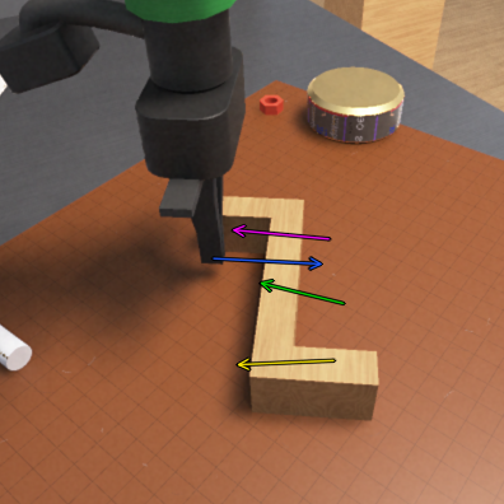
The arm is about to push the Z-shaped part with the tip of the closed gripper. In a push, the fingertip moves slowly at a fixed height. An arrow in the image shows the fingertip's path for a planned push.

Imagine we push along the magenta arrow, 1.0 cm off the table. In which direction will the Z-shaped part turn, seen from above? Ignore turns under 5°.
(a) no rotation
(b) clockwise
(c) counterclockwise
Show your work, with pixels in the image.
The push goes from (329, 239) to (234, 230).
In the image, it goes mostly left.
The center of mass is at (281, 293). Projected to the push's height, it's at (281, 300).
The push's line passes above the center of mass.
Pushing left, above the center of mass, turns it counterclockwise.
Answer: c
